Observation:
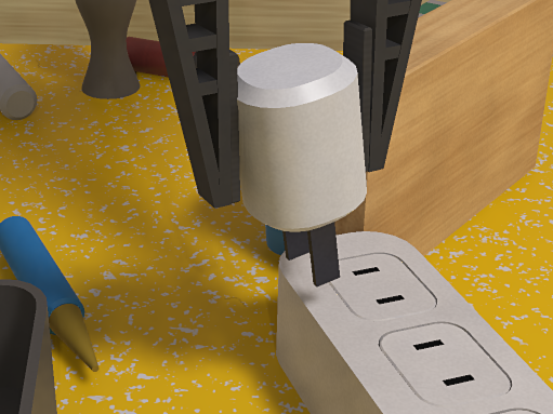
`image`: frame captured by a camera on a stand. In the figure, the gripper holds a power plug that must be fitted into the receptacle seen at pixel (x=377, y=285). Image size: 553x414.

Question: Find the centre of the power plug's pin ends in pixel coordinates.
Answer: (312, 268)
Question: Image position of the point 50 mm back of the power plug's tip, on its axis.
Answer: (291, 79)
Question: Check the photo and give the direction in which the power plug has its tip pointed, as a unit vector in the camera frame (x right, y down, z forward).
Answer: [0.17, 0.86, 0.49]
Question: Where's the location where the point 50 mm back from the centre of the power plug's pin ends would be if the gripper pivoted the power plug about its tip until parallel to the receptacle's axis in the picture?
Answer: (322, 72)
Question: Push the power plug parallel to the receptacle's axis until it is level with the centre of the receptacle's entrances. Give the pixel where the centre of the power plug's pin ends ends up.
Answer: (311, 295)
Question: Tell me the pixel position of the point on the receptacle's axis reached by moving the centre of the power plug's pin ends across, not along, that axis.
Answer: (380, 258)
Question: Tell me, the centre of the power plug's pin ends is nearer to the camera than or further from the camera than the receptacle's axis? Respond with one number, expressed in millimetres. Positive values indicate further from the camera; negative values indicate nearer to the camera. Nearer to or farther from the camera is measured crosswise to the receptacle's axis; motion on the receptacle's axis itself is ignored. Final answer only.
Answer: -6.7
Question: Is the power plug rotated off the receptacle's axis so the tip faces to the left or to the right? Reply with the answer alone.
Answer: Right
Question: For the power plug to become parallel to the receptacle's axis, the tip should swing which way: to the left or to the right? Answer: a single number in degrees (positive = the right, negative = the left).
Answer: -7.3
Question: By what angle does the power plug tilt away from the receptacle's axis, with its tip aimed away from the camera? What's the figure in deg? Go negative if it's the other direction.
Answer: +3.8
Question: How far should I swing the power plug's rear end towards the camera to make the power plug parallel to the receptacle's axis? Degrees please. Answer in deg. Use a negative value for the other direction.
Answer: -3.8
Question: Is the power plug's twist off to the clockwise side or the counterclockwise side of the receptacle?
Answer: counterclockwise
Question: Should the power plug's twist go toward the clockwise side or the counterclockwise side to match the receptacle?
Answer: clockwise
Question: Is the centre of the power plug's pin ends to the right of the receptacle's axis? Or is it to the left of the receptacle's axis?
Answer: Left
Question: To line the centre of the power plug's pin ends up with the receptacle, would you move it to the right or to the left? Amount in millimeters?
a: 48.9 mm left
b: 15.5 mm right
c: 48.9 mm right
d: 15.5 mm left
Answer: b
